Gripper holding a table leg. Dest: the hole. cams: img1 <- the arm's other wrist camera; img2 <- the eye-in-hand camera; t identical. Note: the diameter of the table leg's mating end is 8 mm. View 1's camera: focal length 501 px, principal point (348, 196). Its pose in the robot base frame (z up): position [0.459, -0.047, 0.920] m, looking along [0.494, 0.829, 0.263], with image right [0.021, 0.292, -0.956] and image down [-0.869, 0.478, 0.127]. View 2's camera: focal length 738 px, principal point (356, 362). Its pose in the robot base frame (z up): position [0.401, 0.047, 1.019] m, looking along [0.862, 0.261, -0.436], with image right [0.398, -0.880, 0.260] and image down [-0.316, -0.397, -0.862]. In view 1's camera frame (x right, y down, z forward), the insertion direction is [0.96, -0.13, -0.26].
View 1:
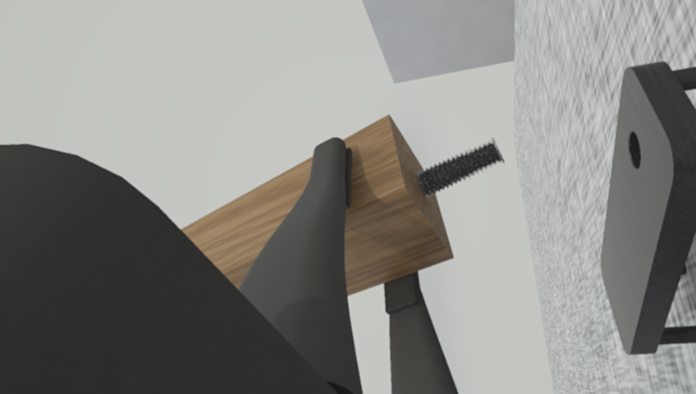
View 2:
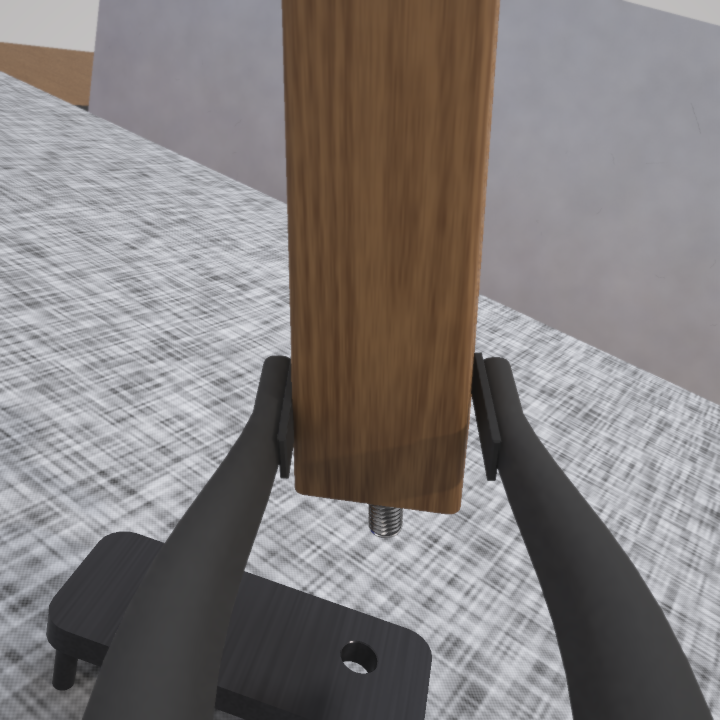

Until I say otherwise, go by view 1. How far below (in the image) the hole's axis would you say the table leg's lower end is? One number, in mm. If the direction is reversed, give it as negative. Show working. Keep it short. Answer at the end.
Leading end at (499, 149), hole at (634, 150)
Gap along the axis ≈ 29.3 mm
Pushed straight in, it lands at (619, 132)
Its miss has a component of 20.0 px toward the top of the picture
Scale that way ≈ 4.12 px/mm
Offset = 20.0 / 4.12 = 4.9 mm
=> -4.9
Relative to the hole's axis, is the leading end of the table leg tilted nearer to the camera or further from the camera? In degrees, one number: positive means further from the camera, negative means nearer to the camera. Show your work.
If it were straight, the table leg would be seen about 88° from end-on
It's seen about 90° from end-on
Its back end leans 90 - 88 = 2° further from the camera, so its leading end points nearer to the camera
=> -2
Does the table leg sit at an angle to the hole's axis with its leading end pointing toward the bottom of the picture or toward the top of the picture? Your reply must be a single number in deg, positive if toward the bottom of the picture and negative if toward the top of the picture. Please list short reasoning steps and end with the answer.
Leading end at (499, 149)
50 mm back along its center line: (338, 222)
If it were straight, that would be at (323, 175)
The difference has a component of 48.7 px toward the bottom of the picture
At about 3.38 px/mm, that's 48.7 / 3.38 = 14.4 mm
Its back end leans asin(14.4 / 50) = 17° that way, so its leading end points toward the top of the picture
=> -17
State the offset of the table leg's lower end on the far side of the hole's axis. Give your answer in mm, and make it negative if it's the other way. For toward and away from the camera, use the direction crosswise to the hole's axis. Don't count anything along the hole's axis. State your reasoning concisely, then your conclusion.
View 1: leading end at (499, 149), hole at (634, 150)
View 2: leading end at (385, 526), hole at (359, 656)
Let g be the gap along the axis, d the offset away from view 1's camera, and s the offset downward in view 1
s ≈ -4.9 mm
In view 1 it looks 31.1 mm out along the axis: 0.97 g + 0.26 d = 31.1
In view 2 it looks -5.1 mm across the axis (right is positive): -0.76 d - 0.65 s = -5.1
Solving: g = 29.1 mm, d = 10.9 mm
=> +10.9
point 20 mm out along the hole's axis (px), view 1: (543, 162)
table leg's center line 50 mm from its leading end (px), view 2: (390, 342)
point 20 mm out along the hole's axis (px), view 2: (383, 594)
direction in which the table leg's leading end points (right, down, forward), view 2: [0.00, 0.83, 0.56]
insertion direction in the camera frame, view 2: [-0.26, 0.86, 0.44]
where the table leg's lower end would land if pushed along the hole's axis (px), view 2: (352, 617)
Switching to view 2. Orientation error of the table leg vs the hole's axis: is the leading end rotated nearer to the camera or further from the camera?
further
